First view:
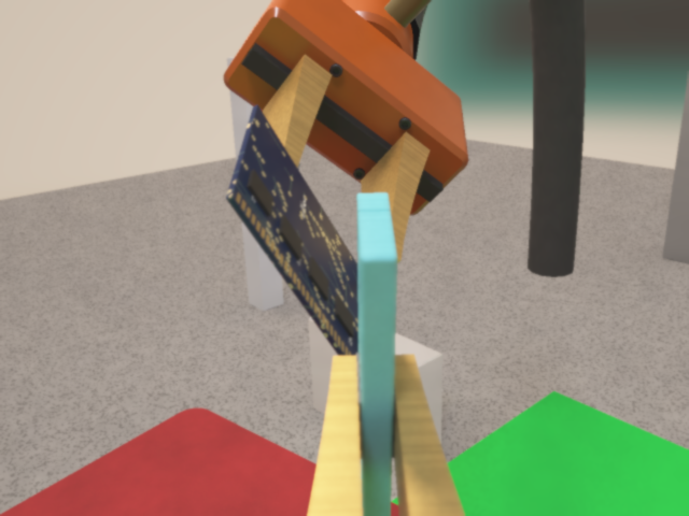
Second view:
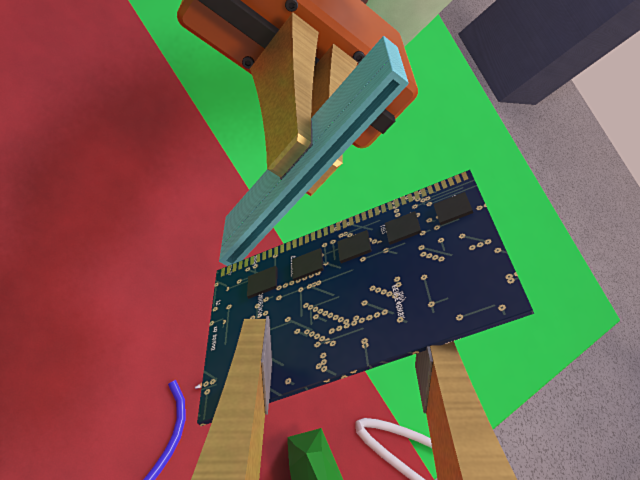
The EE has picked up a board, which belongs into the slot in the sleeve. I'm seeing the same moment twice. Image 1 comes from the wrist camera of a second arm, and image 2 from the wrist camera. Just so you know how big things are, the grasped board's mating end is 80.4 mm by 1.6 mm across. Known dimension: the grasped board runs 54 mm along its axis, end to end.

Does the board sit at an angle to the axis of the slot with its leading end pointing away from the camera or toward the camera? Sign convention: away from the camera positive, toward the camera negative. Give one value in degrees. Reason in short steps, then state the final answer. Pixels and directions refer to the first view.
Leading end at (321, 326)
50 mm back along its center line: (324, 222)
If it were straight, that would be at (324, 226)
The difference has a component of 4.6 px toward the camera
At about 2.86 px/mm, that's 4.6 / 2.86 = 1.6 mm
Its rear end leans asin(1.6 / 50) = 2° that way, so its leading end points away from the camera
Final answer: +2
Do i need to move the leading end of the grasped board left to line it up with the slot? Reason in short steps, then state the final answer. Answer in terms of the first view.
Leading end at (321, 326), slot at (372, 361)
Gap along the axis ≈ 12.1 mm
Pushed straight in, it lands at (319, 359)
Its miss has a component of 52.2 px left
Scale that way ≈ 4.41 px/mm
Offset = 52.2 / 4.41 = 11.8 mm
Final answer: no
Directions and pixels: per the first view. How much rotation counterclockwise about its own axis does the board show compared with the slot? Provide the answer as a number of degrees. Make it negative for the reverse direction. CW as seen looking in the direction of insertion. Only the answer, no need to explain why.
-27
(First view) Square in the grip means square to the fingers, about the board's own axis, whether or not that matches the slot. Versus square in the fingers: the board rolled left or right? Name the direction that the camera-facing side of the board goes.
right
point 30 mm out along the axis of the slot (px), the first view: (367, 287)
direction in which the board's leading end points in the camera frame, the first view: [0.03, 0.55, -0.84]
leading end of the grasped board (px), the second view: (338, 223)
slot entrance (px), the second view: (303, 181)
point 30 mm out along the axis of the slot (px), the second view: (304, 247)
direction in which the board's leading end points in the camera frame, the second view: [-0.06, -0.62, 0.78]
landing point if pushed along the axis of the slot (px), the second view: (336, 199)
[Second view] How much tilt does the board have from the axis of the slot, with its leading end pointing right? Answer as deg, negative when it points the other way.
-1
